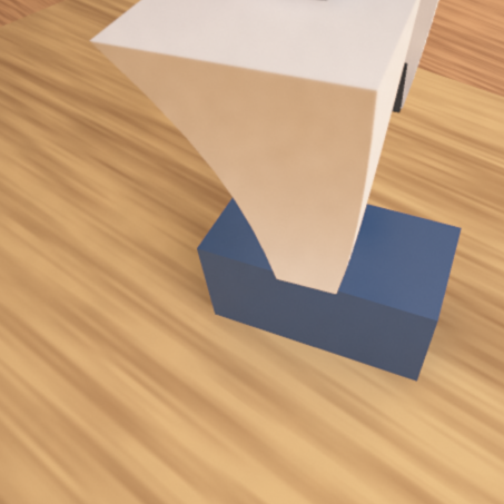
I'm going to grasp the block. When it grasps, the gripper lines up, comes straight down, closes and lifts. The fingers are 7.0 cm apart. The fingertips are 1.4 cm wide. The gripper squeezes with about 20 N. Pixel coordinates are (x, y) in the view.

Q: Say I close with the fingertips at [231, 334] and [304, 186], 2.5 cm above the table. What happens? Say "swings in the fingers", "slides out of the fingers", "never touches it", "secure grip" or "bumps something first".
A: secure grip
